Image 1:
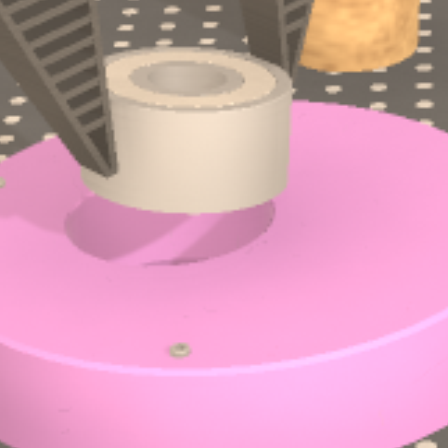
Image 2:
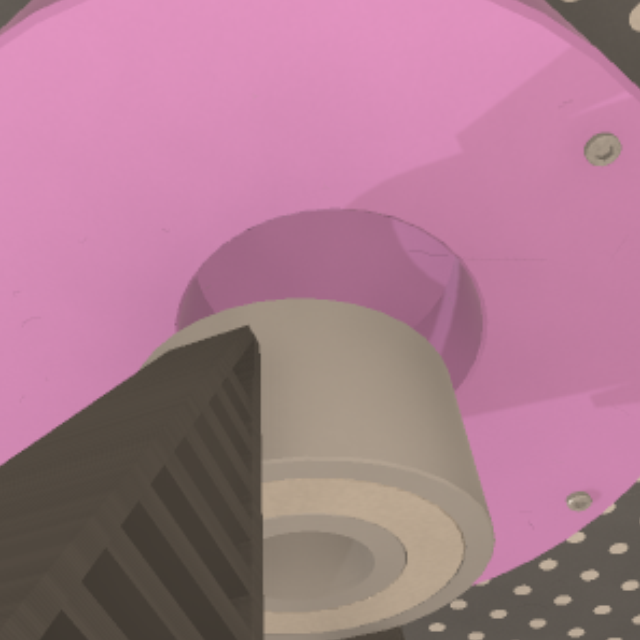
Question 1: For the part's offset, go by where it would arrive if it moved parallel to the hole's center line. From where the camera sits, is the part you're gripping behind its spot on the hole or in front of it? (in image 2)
Behind
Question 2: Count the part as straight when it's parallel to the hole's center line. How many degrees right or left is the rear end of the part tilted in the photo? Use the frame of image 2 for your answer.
3° right.
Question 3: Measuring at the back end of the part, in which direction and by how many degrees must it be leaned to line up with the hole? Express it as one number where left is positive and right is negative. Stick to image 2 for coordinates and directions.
+3°
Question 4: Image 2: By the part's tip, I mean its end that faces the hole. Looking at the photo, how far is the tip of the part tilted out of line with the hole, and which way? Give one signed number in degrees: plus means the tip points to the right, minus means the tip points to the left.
-3°
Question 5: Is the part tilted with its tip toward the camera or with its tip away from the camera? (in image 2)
It's tilted 7° with its tip toward the camera.
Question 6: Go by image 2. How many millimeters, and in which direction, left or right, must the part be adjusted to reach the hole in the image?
6.2 mm, right
